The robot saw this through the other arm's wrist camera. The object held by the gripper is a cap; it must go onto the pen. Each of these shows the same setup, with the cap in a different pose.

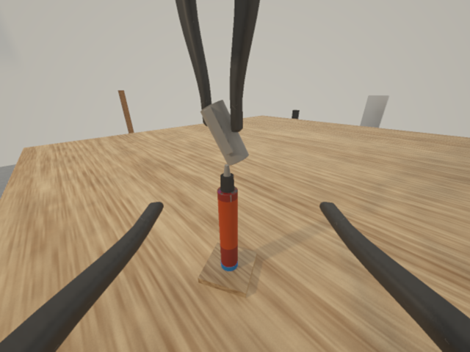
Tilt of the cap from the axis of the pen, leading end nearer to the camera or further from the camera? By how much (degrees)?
8.4° nearer
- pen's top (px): (226, 165)
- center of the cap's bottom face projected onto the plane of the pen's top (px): (238, 167)
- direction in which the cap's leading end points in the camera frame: [0.44, 0.86, 0.26]

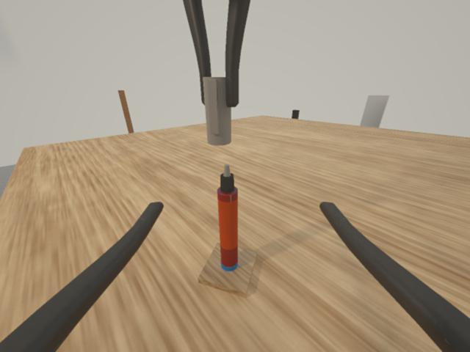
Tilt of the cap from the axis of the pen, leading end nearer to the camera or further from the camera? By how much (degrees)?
2.4° further
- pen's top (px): (226, 165)
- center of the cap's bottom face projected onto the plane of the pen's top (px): (220, 165)
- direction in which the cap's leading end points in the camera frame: [-0.01, 0.89, 0.46]

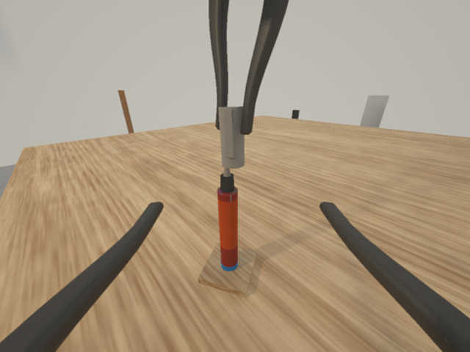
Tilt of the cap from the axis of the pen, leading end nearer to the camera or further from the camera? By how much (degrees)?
5.0° nearer
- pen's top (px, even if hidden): (226, 165)
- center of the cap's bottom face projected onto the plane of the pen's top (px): (233, 166)
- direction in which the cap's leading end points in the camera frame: [0.03, 0.94, 0.34]

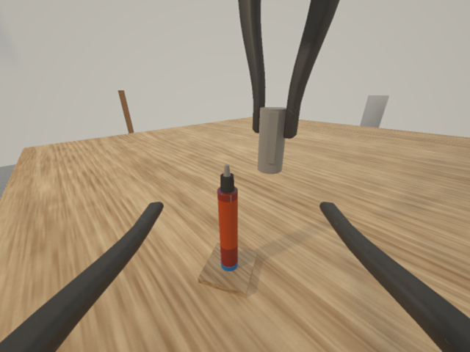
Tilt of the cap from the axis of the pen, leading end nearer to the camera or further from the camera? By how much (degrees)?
0.0°
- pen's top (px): (226, 165)
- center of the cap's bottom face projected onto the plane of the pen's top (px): (269, 170)
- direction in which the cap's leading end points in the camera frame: [0.01, 0.91, 0.42]

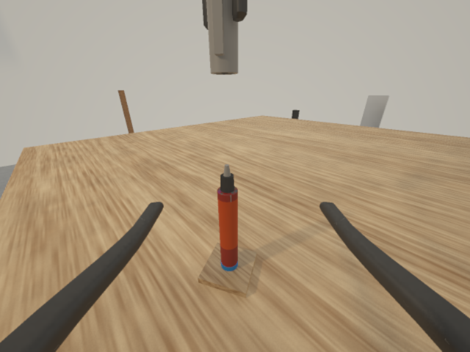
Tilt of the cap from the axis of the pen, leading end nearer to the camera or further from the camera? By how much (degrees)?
0.0°
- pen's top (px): (226, 165)
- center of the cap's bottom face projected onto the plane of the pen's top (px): (226, 165)
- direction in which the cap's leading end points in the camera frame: [0.01, 0.91, 0.42]

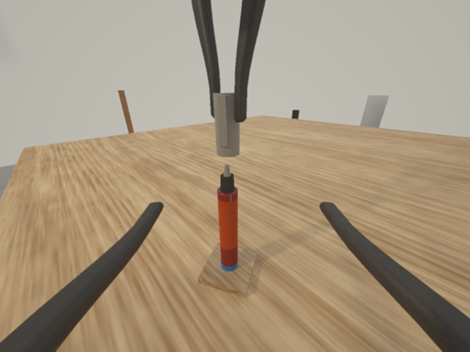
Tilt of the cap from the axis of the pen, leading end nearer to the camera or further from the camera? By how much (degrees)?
1.2° nearer
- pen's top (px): (226, 165)
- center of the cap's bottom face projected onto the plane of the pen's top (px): (228, 165)
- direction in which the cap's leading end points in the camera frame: [0.01, 0.91, 0.40]

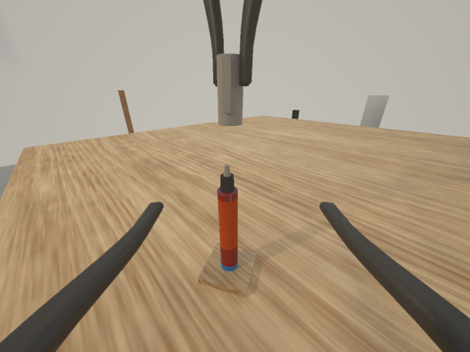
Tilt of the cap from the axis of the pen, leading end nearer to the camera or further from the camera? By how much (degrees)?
1.0° nearer
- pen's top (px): (226, 165)
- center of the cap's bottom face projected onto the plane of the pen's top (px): (230, 163)
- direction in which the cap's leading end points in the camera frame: [-0.02, 0.91, 0.41]

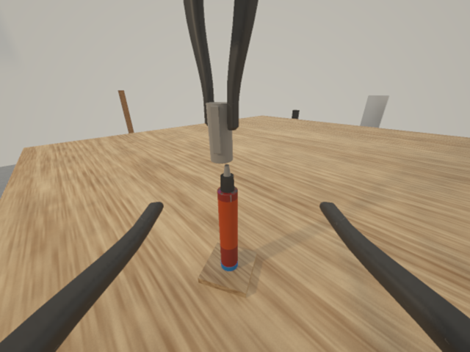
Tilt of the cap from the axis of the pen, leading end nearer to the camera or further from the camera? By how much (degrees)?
0.5° further
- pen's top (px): (226, 165)
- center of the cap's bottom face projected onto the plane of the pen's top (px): (222, 163)
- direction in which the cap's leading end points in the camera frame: [0.02, 0.90, 0.43]
